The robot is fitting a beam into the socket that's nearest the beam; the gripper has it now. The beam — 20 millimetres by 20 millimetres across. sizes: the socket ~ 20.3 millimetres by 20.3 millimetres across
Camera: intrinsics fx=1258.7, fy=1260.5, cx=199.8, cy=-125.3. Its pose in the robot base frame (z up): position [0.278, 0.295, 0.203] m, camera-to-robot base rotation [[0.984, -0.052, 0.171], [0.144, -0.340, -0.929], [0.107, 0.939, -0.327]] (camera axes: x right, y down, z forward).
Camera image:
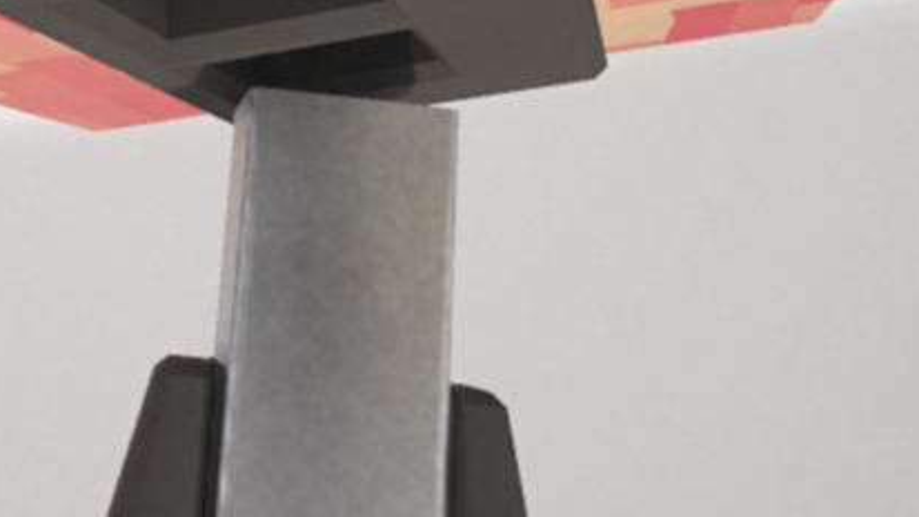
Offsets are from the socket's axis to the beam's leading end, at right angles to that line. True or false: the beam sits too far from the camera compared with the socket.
True

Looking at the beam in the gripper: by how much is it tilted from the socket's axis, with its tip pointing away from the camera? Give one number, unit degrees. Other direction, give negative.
-3

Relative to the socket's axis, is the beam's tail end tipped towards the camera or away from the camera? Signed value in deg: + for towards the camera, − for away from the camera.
-3

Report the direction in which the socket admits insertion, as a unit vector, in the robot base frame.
[0.03, -0.05, -1.00]

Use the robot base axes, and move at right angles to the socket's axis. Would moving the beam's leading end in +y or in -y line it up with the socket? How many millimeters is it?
3.7 mm +y

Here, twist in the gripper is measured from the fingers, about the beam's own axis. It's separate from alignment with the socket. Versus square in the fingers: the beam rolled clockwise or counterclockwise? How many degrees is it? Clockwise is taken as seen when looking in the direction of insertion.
0°

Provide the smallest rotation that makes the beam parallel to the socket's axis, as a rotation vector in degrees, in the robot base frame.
[-6, 10, -1]

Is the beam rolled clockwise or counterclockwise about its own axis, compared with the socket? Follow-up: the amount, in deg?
24° clockwise

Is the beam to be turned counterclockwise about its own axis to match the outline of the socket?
yes

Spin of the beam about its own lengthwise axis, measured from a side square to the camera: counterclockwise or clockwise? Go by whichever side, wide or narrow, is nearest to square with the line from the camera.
clockwise

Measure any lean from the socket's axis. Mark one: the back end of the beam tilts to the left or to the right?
left

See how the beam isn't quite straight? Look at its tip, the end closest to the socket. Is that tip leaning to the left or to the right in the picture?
Right
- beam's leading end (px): [340, 111]
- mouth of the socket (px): [322, 73]
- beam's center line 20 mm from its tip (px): [326, 320]
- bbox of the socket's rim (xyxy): [191, 34, 441, 106]
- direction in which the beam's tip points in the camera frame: [0.10, -0.95, 0.31]
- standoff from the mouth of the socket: 3.1 mm
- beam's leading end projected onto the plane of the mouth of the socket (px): [336, 81]
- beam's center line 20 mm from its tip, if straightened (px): [367, 320]
